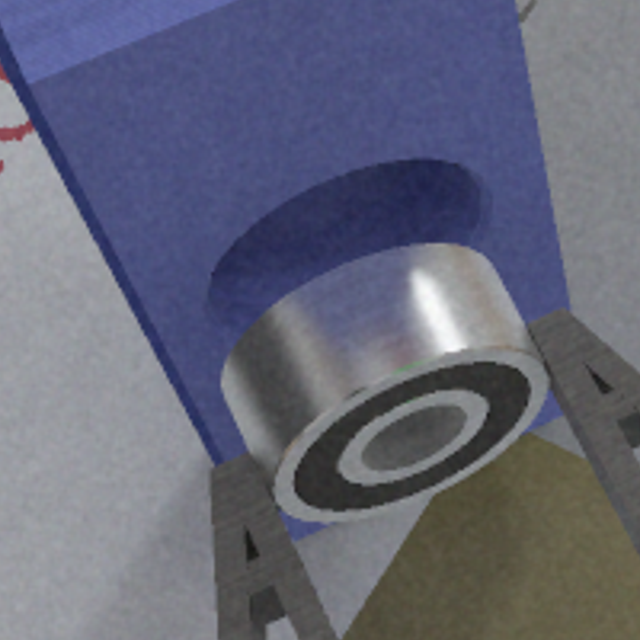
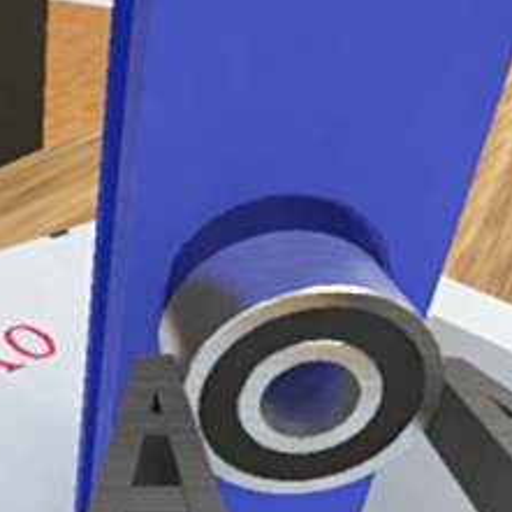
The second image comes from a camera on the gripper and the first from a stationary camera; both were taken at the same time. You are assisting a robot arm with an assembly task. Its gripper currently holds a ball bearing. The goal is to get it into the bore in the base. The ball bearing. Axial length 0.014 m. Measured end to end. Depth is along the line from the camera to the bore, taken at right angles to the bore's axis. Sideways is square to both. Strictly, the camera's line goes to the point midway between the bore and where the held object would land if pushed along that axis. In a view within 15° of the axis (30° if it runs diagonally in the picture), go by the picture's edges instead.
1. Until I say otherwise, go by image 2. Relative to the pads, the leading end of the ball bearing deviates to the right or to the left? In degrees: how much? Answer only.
0°
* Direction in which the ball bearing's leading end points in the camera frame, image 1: [-0.49, -0.78, 0.39]
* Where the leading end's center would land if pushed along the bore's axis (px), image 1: (329, 268)
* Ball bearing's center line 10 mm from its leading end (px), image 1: (399, 408)
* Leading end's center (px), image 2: (274, 334)
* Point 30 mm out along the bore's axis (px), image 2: (354, 437)
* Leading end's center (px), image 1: (362, 334)
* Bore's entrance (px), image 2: (273, 297)
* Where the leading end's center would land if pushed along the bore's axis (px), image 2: (255, 298)
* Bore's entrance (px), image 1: (351, 257)
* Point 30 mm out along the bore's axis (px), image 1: (463, 476)
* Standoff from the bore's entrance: 9.4 mm
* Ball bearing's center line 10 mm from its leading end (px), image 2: (298, 379)
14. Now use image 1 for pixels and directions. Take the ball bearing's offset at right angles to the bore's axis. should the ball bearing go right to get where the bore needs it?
yes
